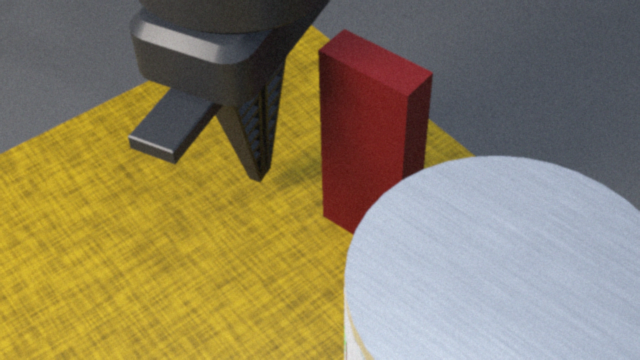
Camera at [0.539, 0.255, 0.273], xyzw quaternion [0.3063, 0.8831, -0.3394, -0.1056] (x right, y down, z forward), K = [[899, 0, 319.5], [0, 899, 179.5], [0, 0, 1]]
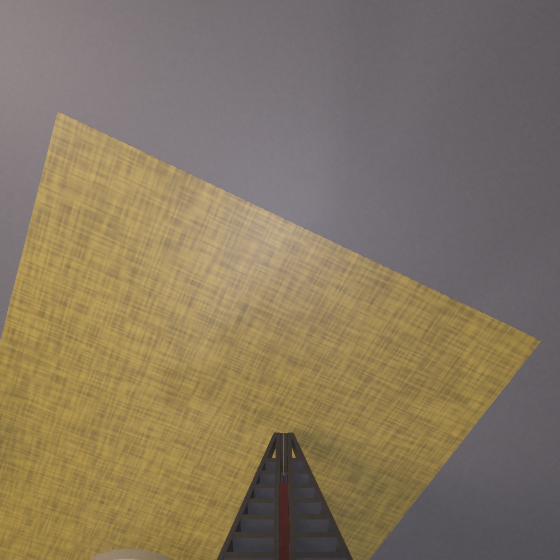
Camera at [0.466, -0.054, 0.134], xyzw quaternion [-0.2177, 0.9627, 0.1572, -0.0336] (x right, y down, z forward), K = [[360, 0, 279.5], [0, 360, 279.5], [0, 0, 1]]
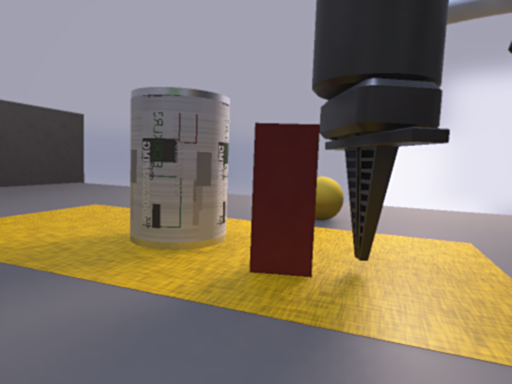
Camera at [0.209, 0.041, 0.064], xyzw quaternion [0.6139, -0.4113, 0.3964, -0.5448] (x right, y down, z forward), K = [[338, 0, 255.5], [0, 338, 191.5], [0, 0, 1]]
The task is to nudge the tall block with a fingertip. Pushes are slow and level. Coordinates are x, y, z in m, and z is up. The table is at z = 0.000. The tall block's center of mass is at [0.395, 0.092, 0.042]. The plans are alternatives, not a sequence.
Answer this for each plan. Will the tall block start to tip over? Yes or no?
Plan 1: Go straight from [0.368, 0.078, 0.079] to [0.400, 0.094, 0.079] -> Yes
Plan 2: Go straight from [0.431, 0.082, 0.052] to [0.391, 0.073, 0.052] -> Yes
